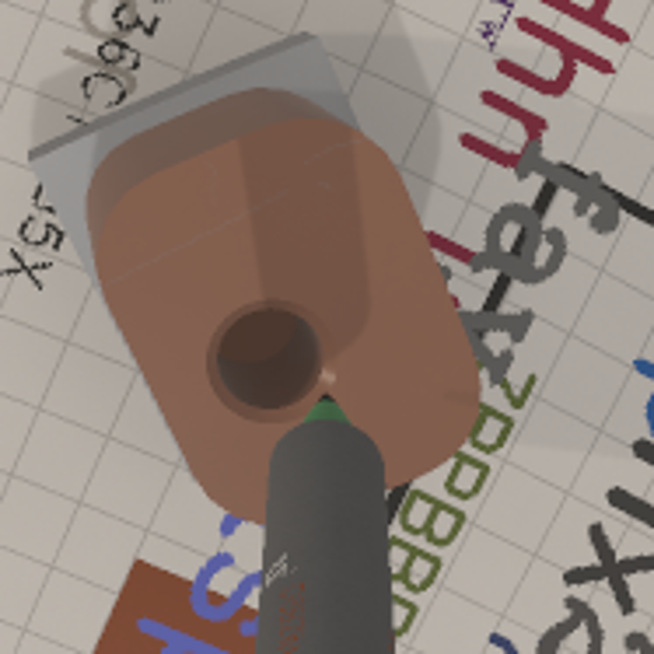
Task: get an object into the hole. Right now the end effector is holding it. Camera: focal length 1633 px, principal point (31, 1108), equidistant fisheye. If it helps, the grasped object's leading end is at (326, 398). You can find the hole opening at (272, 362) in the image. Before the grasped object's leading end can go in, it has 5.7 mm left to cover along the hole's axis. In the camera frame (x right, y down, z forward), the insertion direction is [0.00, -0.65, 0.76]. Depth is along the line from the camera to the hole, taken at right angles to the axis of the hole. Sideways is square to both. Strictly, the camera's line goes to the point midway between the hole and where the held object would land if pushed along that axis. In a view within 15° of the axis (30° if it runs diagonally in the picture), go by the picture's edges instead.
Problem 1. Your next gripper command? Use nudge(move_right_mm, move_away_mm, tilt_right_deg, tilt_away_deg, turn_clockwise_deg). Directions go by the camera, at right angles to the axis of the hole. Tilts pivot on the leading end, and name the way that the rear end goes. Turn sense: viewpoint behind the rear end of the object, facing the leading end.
nudge(-3.5, -5.3, 11, -2, 0)
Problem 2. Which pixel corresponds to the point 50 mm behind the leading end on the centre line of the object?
(325, 614)
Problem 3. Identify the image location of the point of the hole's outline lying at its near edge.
(246, 317)
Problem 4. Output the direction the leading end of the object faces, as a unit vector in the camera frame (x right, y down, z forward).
[0.15, -0.74, 0.66]
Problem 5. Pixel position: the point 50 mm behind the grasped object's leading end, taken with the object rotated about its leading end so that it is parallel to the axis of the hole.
(417, 555)
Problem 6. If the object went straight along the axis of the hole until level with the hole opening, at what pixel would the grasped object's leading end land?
(319, 385)
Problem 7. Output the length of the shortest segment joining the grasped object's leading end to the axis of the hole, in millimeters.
6.3 mm
